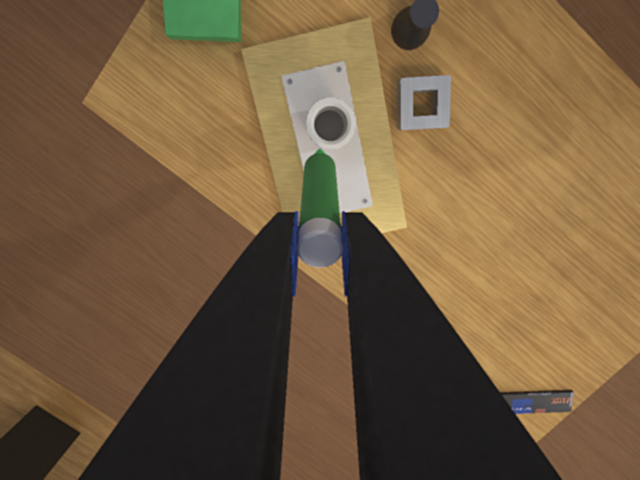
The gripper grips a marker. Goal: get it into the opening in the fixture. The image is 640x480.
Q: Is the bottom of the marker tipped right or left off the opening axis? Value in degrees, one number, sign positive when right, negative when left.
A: 0
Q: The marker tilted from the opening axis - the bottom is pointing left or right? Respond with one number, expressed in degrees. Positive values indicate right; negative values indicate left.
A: 0
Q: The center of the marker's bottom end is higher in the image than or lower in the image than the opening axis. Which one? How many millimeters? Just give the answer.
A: lower, 15 mm
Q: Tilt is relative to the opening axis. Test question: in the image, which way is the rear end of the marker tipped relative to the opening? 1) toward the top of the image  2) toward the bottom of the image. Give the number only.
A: 2
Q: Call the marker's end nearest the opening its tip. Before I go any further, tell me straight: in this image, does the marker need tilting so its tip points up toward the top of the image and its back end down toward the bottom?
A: No
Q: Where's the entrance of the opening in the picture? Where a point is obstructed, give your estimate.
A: (330, 123)
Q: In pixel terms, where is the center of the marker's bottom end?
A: (319, 149)
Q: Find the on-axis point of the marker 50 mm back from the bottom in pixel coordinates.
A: (319, 184)
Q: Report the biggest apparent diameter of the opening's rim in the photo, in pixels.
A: 36 px
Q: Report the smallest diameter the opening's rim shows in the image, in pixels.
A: 34 px
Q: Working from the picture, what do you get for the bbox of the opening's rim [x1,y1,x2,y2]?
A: [313, 105, 347, 141]
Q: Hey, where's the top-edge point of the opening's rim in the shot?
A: (330, 105)
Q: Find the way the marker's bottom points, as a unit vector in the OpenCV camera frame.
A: [0.00, -0.55, 0.83]
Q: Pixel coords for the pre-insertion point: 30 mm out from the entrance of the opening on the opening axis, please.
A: (332, 121)
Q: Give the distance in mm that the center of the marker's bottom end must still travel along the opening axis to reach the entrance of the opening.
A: Hard to tell from nearly end-on: probably 0 to 10 mm. A side view would settle it.
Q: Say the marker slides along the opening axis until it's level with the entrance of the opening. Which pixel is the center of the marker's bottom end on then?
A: (319, 148)
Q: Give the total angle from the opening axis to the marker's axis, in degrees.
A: 19°
